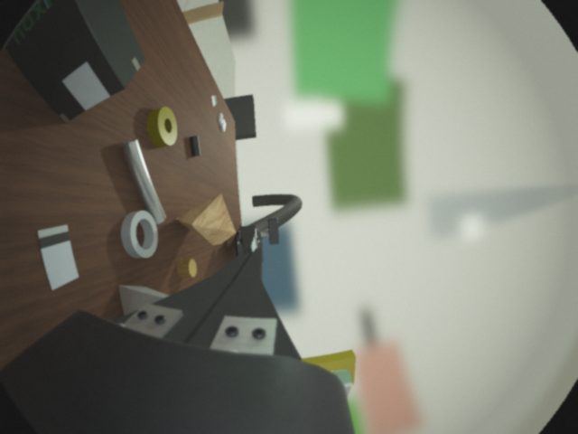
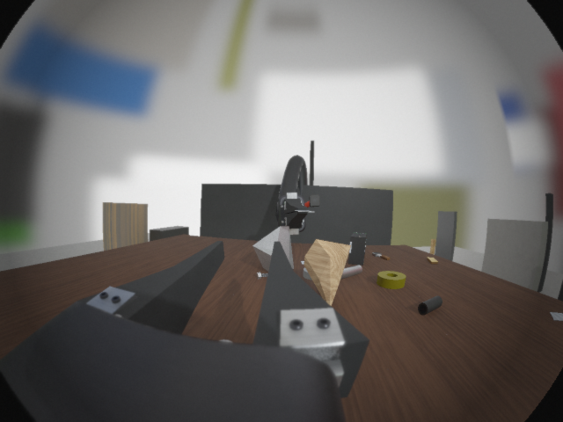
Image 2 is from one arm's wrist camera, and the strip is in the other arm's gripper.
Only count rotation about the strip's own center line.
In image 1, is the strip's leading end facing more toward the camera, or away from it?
away

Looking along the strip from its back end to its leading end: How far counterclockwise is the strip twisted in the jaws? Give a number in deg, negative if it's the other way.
4
